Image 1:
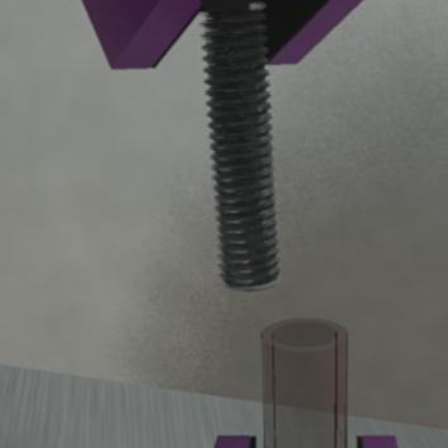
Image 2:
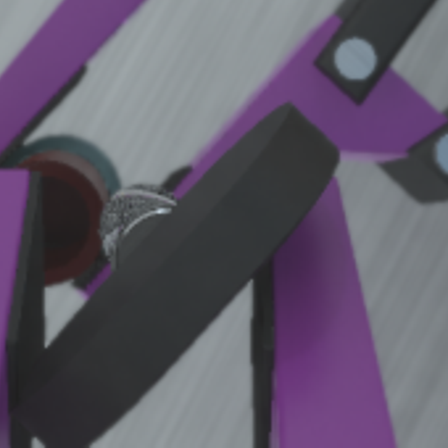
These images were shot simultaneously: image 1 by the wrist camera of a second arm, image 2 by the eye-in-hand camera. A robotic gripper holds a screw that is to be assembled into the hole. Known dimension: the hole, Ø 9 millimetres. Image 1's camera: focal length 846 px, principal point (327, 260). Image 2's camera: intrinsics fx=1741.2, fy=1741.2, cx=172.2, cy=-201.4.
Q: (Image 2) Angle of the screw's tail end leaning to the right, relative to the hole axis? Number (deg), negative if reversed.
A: +3

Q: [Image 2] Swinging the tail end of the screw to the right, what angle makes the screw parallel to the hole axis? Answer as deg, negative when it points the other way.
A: -3

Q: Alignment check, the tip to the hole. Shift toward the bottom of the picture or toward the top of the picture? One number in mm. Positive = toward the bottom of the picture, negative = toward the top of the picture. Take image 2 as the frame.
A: +0.5

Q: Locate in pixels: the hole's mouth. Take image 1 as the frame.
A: (304, 334)

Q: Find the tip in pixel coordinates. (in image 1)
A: (250, 281)

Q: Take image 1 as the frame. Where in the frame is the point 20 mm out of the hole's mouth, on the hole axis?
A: (303, 193)

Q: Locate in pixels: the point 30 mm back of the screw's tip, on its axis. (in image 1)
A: (234, 38)

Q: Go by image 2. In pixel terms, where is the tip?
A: (142, 226)

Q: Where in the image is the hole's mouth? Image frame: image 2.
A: (44, 223)

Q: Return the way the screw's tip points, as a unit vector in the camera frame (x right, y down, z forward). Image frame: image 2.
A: [-0.07, 0.16, 0.98]

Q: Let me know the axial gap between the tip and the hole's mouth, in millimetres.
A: 10.2 mm

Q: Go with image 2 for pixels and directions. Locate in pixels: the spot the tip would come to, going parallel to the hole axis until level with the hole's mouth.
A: (141, 217)

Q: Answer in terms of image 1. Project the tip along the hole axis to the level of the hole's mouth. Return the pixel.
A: (253, 354)
